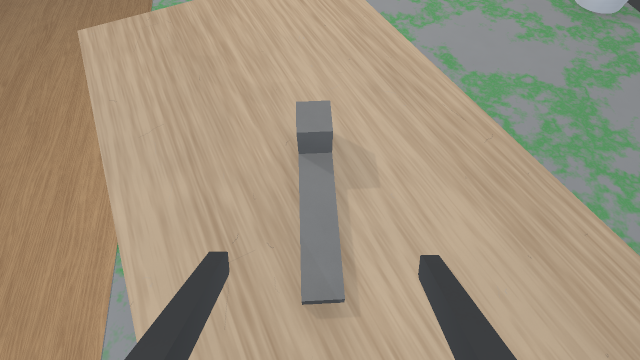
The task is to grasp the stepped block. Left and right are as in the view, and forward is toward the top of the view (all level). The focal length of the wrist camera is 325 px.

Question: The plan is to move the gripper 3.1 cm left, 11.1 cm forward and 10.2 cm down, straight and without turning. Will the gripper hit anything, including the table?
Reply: No.

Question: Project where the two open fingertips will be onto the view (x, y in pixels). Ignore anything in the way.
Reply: (241, 169) and (327, 170)

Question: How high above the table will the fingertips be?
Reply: 2.5 cm
